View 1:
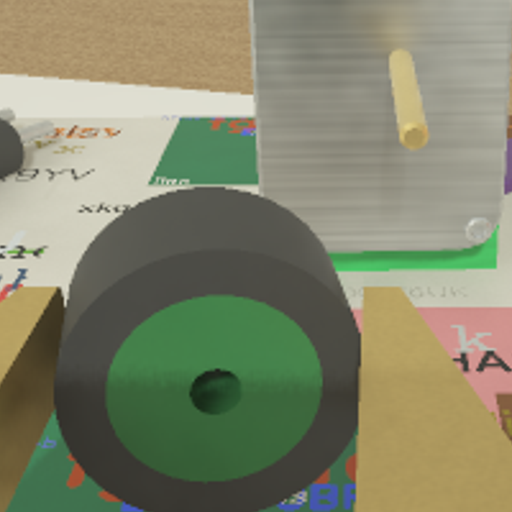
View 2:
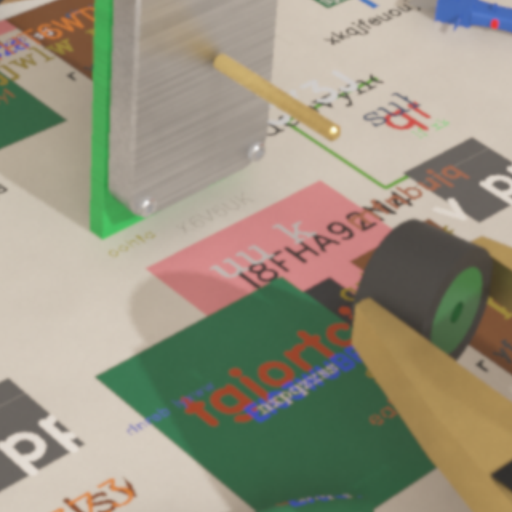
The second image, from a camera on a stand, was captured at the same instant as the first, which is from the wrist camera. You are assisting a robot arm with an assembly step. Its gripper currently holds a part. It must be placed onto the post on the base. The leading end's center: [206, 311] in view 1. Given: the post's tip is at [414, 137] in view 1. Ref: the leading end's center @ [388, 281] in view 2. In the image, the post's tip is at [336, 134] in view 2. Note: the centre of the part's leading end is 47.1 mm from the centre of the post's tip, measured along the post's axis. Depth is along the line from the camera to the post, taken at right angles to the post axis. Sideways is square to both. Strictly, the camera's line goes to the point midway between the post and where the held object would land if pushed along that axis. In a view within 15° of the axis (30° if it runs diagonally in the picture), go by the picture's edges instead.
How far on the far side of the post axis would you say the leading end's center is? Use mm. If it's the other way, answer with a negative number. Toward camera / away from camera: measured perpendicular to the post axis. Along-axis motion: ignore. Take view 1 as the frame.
7
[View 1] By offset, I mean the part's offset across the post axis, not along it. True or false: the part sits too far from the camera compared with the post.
True
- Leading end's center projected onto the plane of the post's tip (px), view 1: [240, 171]
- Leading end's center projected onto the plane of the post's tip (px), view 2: [256, 192]
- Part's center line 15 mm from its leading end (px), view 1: [213, 370]
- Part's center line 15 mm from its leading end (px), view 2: [440, 305]
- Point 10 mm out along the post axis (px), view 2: [363, 151]
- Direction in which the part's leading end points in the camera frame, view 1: [-0.21, -0.38, 0.90]
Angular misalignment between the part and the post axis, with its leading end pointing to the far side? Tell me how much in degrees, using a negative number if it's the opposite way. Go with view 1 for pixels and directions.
3
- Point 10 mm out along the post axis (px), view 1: [418, 159]
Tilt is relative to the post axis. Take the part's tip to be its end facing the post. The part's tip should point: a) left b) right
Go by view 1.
b
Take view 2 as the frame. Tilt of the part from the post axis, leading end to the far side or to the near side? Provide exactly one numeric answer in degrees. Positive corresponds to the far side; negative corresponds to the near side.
-5
